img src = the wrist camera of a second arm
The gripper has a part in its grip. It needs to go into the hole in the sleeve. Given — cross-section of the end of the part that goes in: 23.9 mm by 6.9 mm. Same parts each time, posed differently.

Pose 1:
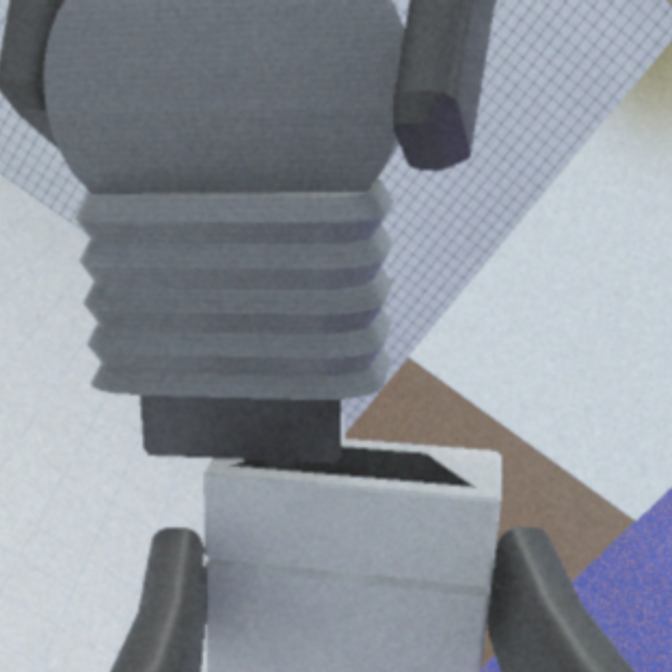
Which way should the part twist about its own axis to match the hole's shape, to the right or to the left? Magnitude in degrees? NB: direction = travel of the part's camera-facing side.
1.5° left

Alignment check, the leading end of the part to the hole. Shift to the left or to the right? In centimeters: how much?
1.32 cm right

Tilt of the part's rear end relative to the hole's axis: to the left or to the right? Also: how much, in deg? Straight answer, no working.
2.1° left
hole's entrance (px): (355, 461)
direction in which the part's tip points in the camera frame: [0.03, 0.92, 0.40]
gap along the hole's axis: 0.05 cm

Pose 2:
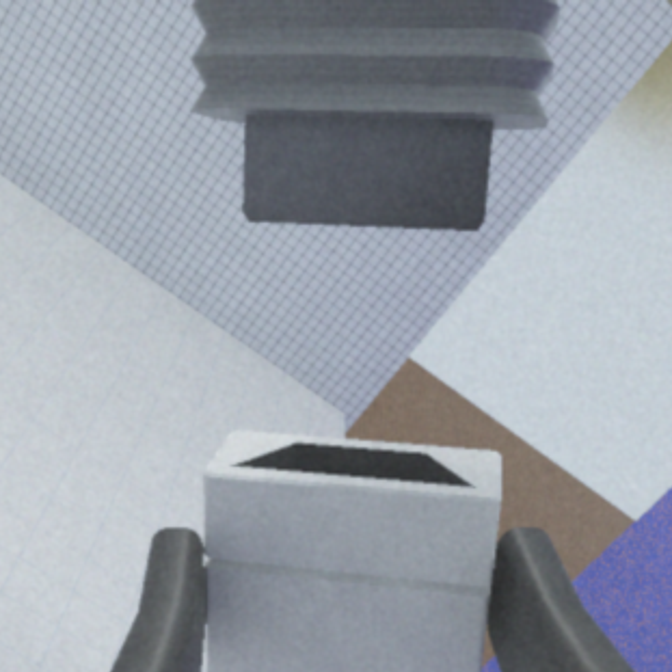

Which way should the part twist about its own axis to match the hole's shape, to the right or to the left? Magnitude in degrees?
1.8° right

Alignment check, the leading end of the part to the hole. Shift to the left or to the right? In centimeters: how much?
0.02 cm right

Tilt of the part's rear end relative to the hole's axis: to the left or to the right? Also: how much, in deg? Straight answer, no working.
0.7° right
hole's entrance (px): (355, 461)
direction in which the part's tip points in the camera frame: [-0.03, 0.96, 0.29]
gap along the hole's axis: 2.92 cm

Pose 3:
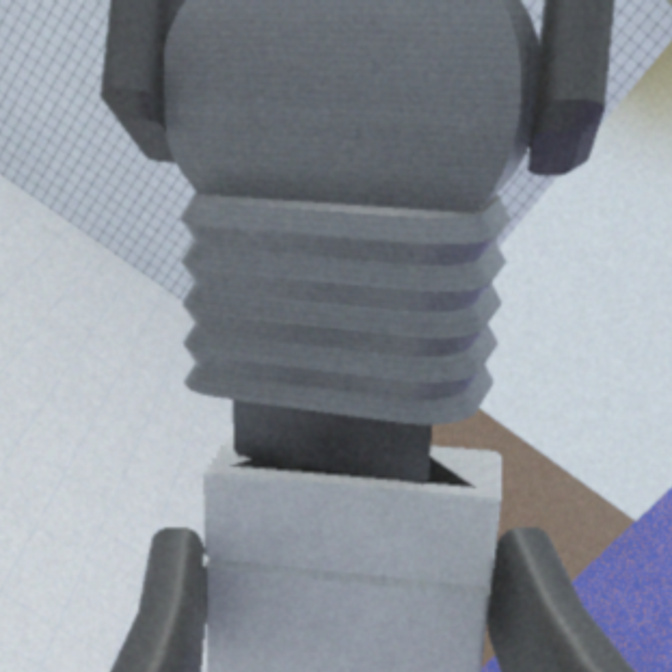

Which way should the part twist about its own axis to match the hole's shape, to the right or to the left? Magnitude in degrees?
9.2° right

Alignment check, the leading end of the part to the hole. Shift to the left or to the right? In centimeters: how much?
0.23 cm right

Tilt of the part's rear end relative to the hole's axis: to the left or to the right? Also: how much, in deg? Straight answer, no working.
0.0°
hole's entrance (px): (355, 461)
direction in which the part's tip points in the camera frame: [-0.01, 0.90, 0.43]
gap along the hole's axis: 0.01 cm

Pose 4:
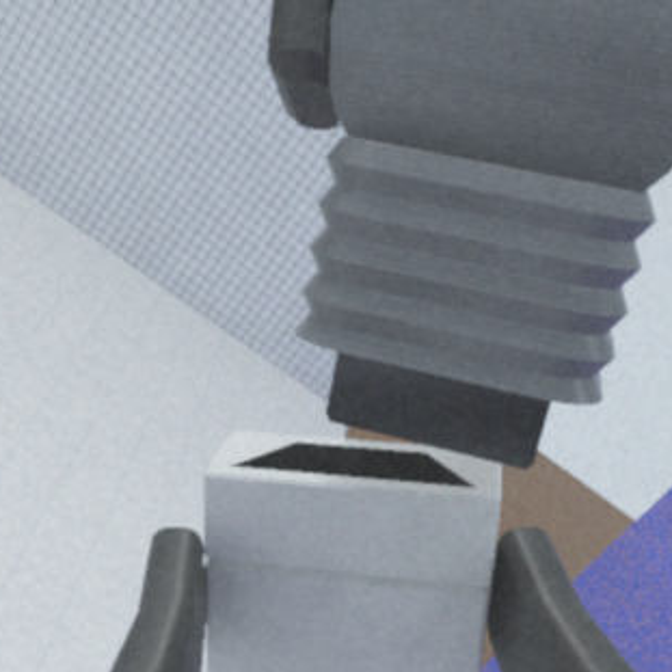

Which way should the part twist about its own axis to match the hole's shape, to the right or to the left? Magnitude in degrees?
4.6° right

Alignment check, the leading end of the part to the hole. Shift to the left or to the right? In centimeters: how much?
0.85 cm left

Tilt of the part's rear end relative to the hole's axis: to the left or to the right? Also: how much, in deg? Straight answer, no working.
8.6° right
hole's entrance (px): (355, 461)
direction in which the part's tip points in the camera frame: [-0.16, 0.91, 0.39]
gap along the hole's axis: 0.43 cm

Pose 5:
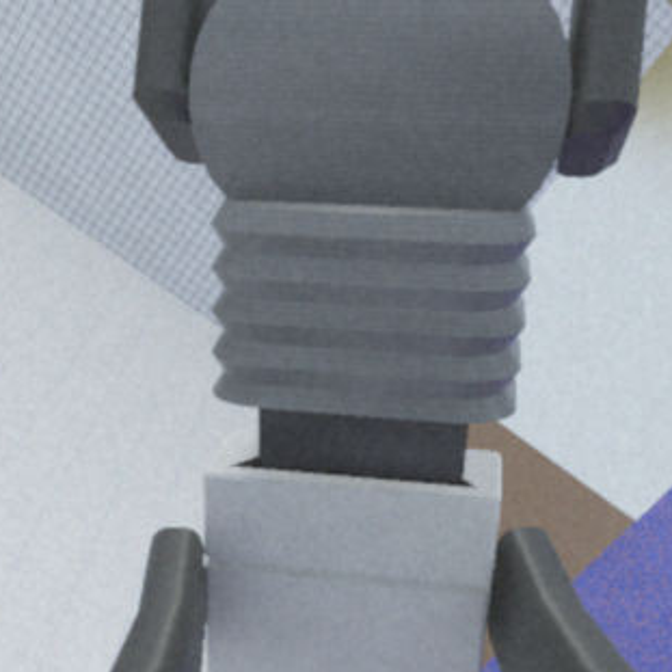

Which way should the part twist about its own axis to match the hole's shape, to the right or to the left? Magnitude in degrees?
0.0°

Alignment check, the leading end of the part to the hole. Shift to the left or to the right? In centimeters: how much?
0.08 cm left

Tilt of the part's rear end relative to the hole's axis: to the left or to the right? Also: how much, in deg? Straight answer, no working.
0.0°
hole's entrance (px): (355, 461)
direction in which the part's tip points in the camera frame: [-0.01, 0.90, 0.43]
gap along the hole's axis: 0.02 cm

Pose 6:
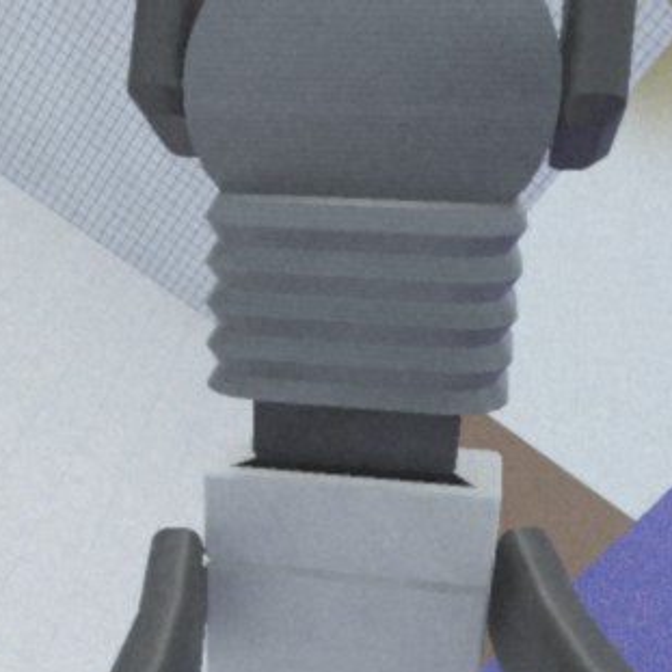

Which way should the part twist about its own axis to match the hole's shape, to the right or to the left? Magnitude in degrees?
0.0°

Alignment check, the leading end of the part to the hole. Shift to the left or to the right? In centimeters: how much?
0.00 cm

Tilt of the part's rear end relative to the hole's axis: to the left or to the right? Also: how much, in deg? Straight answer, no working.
0.0°
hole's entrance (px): (355, 461)
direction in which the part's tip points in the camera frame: [-0.01, 0.90, 0.43]
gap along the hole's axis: 0.07 cm

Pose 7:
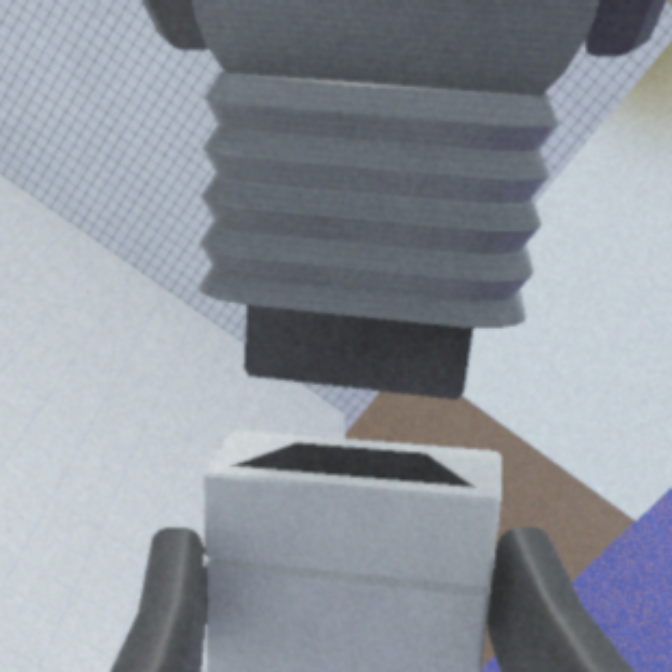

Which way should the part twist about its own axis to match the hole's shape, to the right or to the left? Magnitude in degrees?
1.8° left

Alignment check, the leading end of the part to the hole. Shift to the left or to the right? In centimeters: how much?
0.06 cm right

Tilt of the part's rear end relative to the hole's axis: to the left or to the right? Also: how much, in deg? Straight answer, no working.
2.9° right
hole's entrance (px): (355, 461)
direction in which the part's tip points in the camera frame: [-0.06, 0.90, 0.44]
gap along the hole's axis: 1.20 cm
